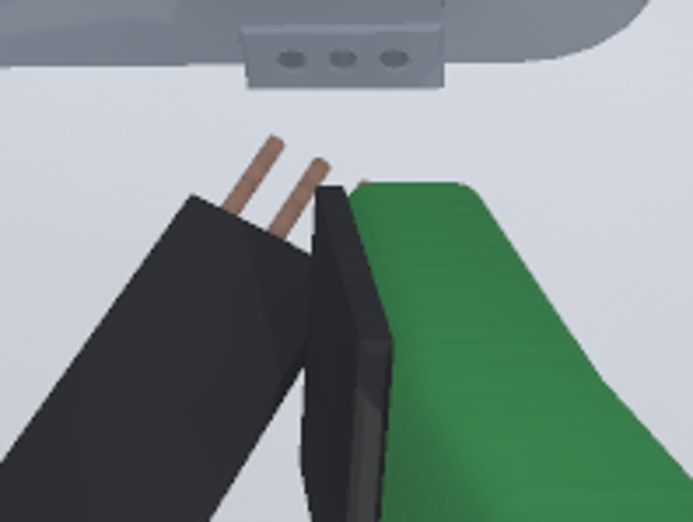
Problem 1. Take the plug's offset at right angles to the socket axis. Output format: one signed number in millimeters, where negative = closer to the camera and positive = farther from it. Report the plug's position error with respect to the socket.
3.9
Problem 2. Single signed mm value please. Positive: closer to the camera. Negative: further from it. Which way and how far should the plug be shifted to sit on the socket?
3.9
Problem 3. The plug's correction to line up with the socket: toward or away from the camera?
Toward
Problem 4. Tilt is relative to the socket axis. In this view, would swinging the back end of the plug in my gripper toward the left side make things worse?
Yes
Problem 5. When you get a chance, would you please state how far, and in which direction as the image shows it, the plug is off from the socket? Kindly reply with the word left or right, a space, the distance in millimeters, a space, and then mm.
left 1.1 mm
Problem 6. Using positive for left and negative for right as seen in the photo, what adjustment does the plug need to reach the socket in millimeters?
-1.1 mm
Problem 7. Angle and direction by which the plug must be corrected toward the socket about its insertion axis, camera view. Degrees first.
10° counterclockwise
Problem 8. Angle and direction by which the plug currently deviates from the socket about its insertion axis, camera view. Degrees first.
10° clockwise
